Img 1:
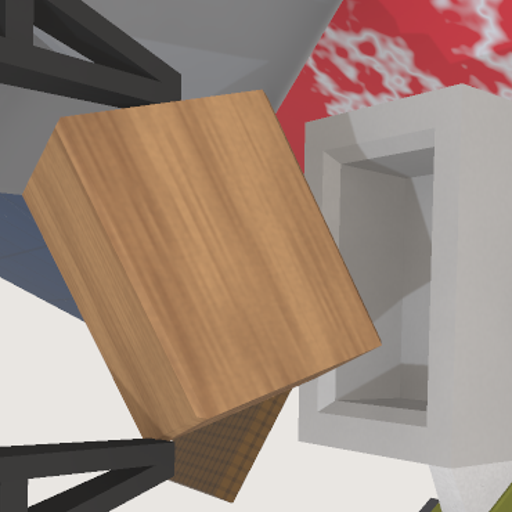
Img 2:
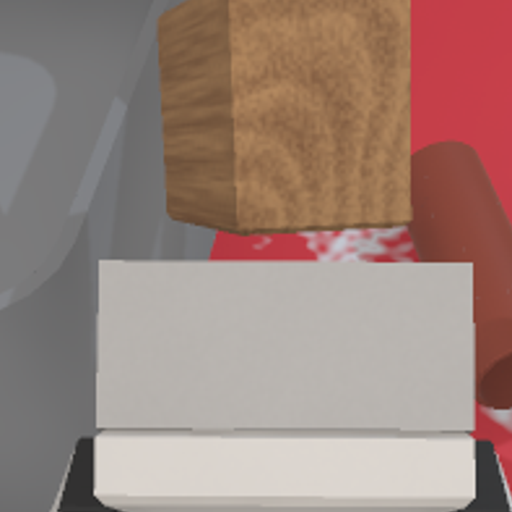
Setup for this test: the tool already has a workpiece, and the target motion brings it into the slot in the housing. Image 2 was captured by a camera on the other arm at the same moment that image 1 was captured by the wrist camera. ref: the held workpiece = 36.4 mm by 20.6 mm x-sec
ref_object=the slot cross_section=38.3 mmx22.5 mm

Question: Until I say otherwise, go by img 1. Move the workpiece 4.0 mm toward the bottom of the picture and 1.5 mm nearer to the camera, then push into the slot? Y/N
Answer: No. Tilt the workpiece's tail end 20.3 degrees toward the top of the picture, pivoting on its leading end. Twist it 17.5 degrees clockwise, as seen from its tail end. Then make that move, and push it straight in.

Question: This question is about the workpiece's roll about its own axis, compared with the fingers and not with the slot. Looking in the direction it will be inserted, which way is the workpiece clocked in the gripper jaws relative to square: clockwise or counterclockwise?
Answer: Counterclockwise

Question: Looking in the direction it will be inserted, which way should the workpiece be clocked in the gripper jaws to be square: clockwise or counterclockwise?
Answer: Clockwise
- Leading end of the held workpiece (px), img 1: (293, 244)
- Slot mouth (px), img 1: (371, 280)
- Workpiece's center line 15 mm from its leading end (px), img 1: (194, 273)
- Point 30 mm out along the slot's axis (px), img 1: (178, 262)
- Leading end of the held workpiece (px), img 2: (277, 223)
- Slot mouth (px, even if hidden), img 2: (285, 318)
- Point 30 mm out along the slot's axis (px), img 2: (287, 78)
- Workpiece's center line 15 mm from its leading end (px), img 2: (274, 98)
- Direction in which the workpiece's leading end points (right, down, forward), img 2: [0.03, 0.97, 0.25]
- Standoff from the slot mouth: 12.9 mm
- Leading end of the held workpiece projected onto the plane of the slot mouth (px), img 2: (277, 325)
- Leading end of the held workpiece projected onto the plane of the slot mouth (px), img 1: (368, 253)
